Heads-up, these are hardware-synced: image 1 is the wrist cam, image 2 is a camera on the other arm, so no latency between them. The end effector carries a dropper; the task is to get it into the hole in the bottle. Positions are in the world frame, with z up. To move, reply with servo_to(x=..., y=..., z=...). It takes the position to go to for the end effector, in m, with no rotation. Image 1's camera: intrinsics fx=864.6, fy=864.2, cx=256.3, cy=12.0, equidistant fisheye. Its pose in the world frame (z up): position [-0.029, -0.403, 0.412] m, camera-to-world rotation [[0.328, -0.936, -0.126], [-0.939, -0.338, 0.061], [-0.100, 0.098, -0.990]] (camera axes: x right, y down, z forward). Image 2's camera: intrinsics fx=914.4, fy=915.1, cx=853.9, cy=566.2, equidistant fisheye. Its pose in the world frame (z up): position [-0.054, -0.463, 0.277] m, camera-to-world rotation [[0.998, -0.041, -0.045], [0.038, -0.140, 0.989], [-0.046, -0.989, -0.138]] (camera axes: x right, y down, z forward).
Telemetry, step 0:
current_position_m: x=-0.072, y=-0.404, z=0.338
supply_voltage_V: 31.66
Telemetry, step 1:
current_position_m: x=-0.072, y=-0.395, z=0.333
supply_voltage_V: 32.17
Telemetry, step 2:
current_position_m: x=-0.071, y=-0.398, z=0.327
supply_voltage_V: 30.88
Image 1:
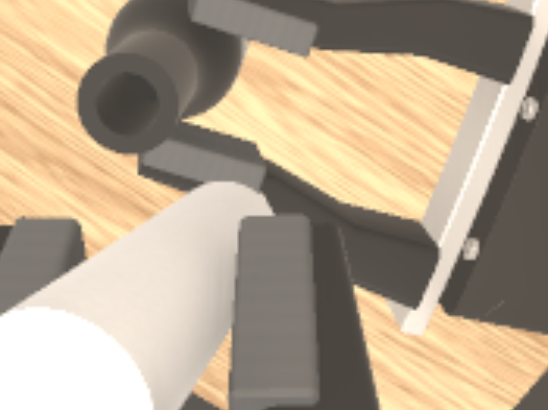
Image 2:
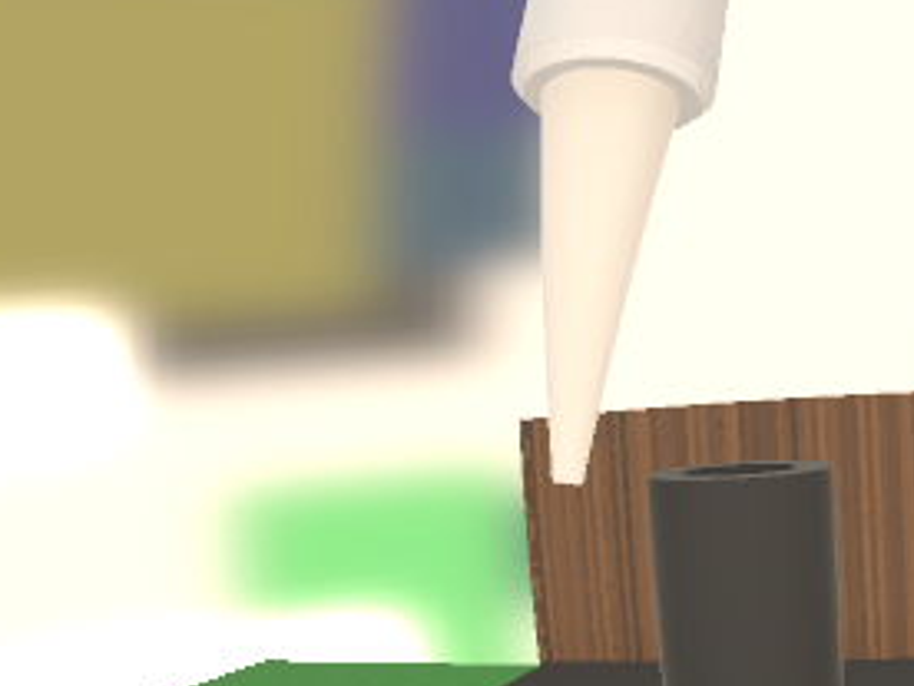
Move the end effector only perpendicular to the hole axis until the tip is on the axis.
servo_to(x=-0.064, y=-0.372, z=0.328)
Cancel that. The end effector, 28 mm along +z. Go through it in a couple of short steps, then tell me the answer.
Now at x=-0.071, y=-0.398, z=0.327
Move by x=0.000, y=0.000, z=0.028
x: -0.071 + 0.000 = -0.071
y: -0.398 + 0.000 = -0.398
z: 0.327 + 0.028 = 0.355
Answer: servo_to(x=-0.071, y=-0.398, z=0.355)
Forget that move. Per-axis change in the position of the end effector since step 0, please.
x=0.001, y=0.006, z=-0.011
